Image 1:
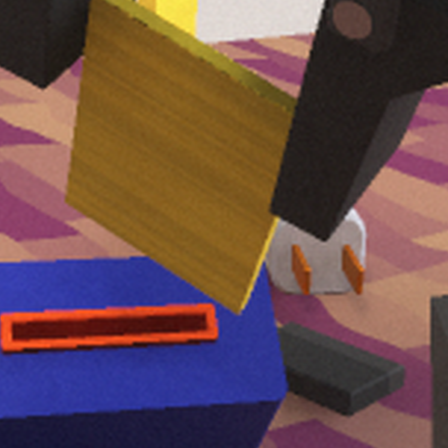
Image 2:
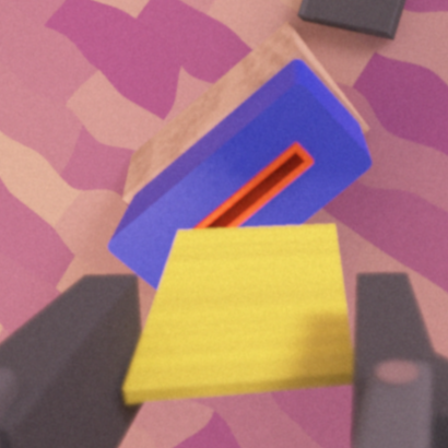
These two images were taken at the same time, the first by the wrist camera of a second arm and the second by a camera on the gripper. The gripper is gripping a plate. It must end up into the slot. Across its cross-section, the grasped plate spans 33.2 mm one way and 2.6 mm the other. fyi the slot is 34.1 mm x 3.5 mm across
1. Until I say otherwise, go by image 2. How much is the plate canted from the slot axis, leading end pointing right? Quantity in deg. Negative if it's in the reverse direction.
0

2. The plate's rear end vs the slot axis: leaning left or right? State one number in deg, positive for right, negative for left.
0

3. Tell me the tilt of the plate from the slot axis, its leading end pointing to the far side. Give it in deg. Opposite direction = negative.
0

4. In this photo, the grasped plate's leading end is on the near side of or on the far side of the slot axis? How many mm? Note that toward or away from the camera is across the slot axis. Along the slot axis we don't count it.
near side, 3.4 mm

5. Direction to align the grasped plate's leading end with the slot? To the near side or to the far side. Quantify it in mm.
far side, 3.4 mm

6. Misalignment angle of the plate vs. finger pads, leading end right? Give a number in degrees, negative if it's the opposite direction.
-6

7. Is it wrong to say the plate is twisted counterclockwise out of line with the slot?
Yes

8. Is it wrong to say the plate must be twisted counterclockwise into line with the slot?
No

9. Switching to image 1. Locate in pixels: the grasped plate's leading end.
(154, 252)

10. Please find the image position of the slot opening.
(110, 325)

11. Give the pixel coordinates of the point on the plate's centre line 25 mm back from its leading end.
(175, 165)

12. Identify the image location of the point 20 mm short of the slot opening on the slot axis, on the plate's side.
(123, 269)

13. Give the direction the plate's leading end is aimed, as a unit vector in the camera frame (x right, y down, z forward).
[-0.15, 0.56, 0.81]

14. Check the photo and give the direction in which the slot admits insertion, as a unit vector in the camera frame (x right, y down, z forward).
[-0.16, 0.56, 0.81]

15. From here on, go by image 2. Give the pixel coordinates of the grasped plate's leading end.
(258, 231)

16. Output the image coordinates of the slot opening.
(249, 200)

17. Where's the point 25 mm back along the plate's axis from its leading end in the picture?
(252, 292)

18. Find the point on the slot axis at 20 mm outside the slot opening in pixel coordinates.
(244, 235)

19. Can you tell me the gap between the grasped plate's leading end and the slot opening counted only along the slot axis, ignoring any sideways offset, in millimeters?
24.6 mm

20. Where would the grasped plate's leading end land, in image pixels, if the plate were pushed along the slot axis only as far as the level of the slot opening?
(262, 188)

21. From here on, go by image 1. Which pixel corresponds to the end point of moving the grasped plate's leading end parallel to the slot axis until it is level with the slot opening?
(135, 323)
